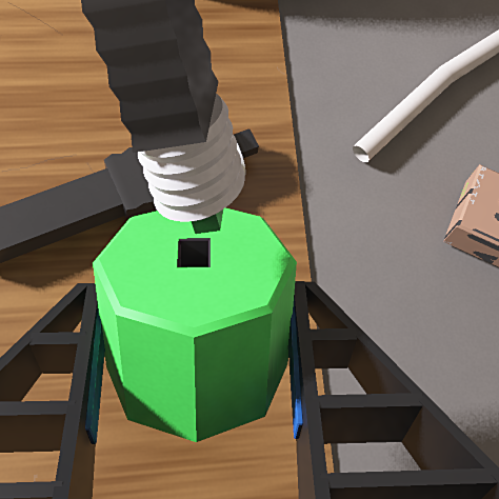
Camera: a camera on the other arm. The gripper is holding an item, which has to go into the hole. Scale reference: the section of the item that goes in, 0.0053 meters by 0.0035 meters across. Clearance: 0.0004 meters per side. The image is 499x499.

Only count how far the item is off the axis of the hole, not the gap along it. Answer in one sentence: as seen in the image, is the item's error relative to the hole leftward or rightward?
Its error is rightward.
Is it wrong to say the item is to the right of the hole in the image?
No
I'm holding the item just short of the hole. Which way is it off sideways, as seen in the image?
Right.
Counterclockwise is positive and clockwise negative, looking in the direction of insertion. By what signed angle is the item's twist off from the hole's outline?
-6°
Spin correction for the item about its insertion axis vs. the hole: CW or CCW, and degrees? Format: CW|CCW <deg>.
CCW 6
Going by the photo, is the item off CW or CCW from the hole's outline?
It's off 6° CW.
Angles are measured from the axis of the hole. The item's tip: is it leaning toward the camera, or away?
toward
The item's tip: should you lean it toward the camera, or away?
away
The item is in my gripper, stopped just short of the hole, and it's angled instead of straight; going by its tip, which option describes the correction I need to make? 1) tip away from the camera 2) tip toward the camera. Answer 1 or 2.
1
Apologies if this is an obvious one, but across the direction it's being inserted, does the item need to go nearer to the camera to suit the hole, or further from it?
further
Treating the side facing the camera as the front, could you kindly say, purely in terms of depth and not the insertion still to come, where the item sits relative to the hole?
In front of it
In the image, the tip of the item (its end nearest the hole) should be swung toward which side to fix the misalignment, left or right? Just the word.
left
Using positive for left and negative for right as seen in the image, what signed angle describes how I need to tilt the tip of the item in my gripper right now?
13°
